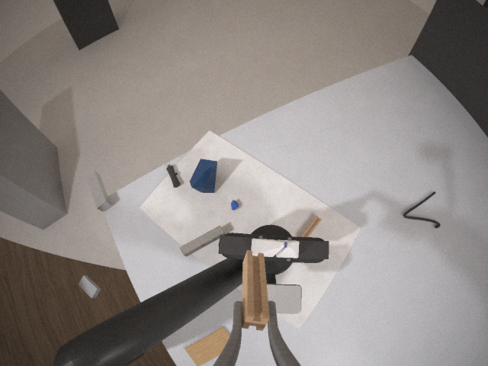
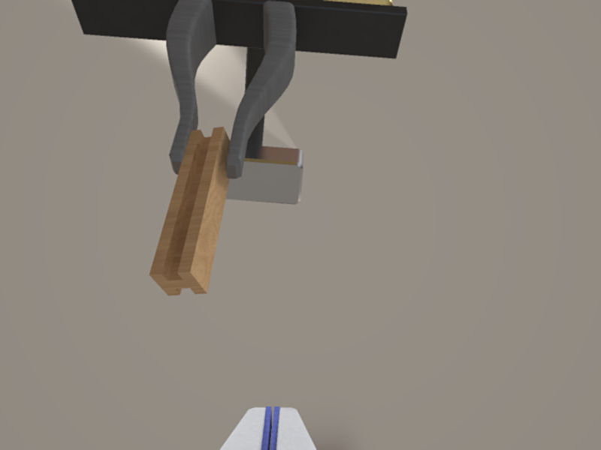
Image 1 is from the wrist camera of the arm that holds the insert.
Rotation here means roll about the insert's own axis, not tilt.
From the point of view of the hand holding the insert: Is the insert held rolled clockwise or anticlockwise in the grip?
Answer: Clockwise

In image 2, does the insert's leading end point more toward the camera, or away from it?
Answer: Toward
